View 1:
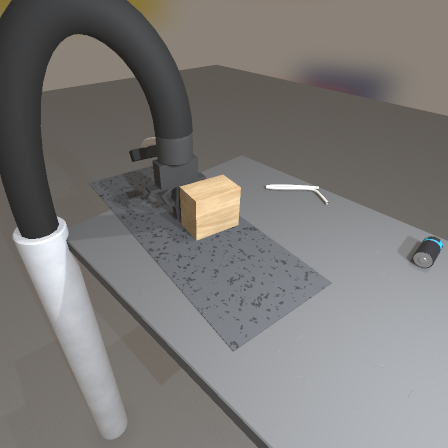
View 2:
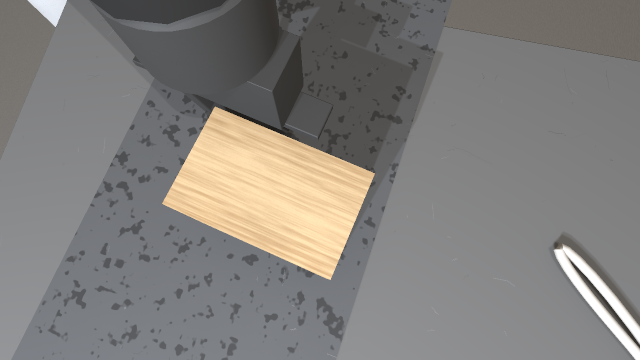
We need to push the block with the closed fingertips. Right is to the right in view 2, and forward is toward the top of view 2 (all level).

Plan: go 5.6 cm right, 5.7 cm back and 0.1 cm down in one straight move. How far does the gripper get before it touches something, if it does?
About 1.0 cm
